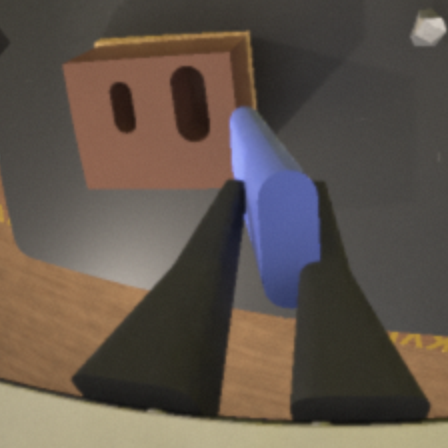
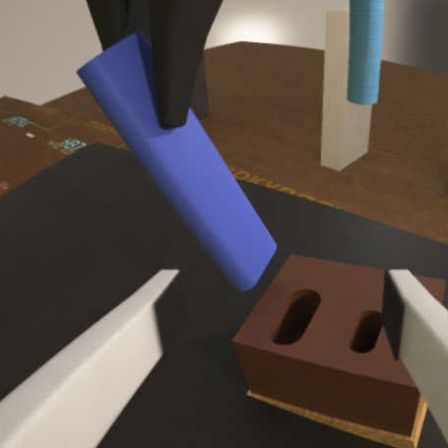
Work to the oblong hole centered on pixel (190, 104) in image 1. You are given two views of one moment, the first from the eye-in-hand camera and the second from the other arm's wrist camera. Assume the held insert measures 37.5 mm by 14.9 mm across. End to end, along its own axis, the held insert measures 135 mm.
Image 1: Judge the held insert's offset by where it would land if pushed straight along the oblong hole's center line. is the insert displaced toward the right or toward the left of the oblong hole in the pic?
toward the right
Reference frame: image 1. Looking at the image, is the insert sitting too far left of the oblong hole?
No
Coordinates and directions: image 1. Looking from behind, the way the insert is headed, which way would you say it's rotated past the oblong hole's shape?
Clockwise.
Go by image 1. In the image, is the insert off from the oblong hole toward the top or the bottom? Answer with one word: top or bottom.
bottom
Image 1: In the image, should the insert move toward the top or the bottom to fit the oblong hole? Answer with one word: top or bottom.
top
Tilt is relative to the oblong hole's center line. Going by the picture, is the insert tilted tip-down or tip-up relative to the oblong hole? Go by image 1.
tip-down
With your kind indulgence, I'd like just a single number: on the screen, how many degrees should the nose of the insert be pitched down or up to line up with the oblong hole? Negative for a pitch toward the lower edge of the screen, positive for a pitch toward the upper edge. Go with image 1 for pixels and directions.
+11°
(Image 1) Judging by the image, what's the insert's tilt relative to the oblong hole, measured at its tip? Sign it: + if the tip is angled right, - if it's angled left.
-14°
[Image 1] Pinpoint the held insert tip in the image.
[246, 144]
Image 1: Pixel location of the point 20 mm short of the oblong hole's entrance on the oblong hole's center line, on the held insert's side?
[179, 117]
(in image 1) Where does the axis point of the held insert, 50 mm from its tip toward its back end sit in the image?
[256, 167]
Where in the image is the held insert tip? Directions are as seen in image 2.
[256, 265]
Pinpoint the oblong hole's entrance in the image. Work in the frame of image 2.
[295, 315]
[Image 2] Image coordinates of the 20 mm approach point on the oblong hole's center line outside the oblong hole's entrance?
[289, 286]
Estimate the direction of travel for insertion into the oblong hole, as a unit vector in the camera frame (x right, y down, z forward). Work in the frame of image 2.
[0.11, 0.77, 0.63]
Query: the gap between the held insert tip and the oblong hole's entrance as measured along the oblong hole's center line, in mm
12.7 mm
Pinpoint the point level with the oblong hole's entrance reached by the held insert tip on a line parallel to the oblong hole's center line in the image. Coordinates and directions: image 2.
[260, 283]
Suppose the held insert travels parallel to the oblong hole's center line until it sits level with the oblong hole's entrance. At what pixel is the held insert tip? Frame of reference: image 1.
[250, 135]
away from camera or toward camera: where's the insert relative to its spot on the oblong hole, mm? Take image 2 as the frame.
away from camera, 31.3 mm
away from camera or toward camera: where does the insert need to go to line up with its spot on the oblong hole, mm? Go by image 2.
toward camera, 31.3 mm
